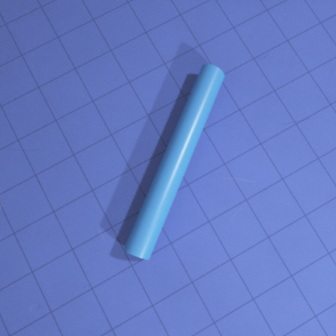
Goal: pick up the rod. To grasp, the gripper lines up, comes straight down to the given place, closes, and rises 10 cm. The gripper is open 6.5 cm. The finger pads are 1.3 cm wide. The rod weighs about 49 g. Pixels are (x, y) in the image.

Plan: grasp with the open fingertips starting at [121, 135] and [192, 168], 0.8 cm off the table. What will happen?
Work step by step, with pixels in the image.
Way in: clear.
The fingers overlap it by 1.3 cm from their tips.
Width at the pads: 2.0 cm
Once gripped, the pads press on it head-on.
Weight: about 49 g
Center of mass: [176, 159], 0.1 cm horizontally from the middle of where it's gripped
The pads can hold that.
Answer: It's held firmly, and lifts cleanly.
